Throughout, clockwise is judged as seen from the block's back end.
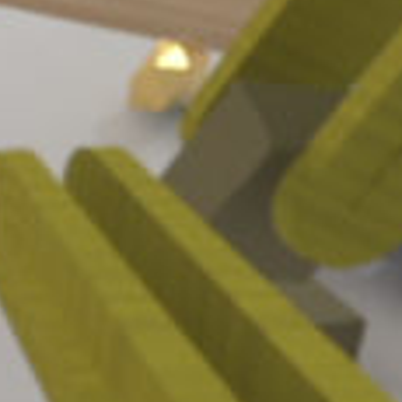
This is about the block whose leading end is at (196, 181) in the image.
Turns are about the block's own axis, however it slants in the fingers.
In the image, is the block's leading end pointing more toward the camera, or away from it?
toward
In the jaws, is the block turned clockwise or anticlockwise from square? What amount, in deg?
anticlockwise, 23°
